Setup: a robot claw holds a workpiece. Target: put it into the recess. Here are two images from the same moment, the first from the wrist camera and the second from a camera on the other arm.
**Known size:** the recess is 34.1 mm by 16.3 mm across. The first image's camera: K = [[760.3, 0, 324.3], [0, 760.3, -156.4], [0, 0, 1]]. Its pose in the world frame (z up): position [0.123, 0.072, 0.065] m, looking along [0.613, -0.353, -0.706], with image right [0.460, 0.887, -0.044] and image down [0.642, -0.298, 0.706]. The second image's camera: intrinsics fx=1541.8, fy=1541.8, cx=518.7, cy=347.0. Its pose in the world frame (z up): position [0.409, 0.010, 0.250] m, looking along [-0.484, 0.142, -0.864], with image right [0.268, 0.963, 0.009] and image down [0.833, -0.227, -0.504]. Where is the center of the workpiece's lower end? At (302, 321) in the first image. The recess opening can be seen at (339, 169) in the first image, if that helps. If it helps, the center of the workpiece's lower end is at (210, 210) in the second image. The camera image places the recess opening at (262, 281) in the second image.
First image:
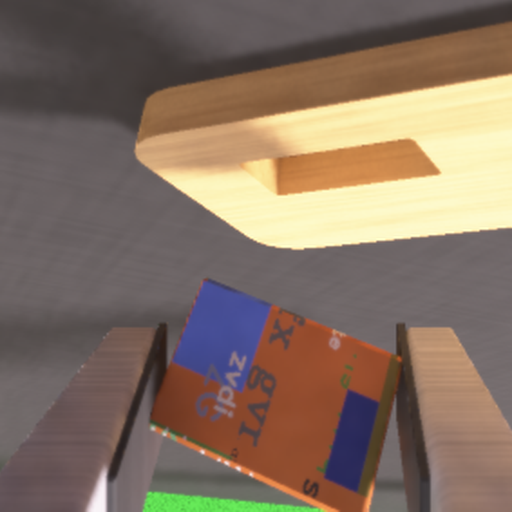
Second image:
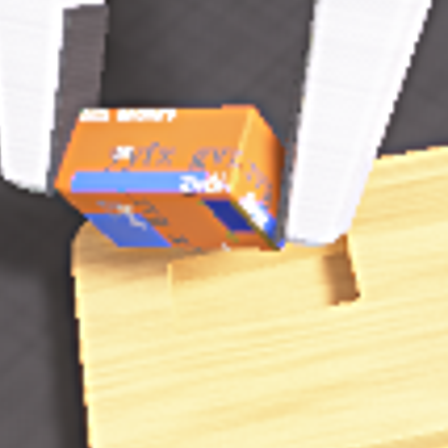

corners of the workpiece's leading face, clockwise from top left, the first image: (206, 277), (400, 356), (395, 364), (218, 291)
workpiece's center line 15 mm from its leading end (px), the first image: (268, 431)
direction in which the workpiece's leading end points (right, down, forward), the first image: [0.33, -0.75, 0.58]
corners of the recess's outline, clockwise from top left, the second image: (165, 261), (346, 229), (360, 300), (175, 335)
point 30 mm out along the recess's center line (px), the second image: (238, 184)
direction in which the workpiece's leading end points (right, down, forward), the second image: [0.30, 0.43, 0.85]
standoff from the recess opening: 24 mm
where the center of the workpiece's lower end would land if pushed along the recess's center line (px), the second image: (231, 285)
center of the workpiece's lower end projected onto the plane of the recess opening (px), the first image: (311, 172)
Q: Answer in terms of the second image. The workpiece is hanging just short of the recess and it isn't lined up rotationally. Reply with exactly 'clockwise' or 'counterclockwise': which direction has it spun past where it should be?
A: clockwise
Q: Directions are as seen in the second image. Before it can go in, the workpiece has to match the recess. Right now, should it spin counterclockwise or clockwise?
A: counterclockwise
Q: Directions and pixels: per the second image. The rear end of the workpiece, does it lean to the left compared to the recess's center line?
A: yes
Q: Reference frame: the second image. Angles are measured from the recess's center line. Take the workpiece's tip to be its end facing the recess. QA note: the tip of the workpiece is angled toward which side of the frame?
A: Right
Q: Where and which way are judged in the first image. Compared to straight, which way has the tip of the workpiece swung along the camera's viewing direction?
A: Toward the camera
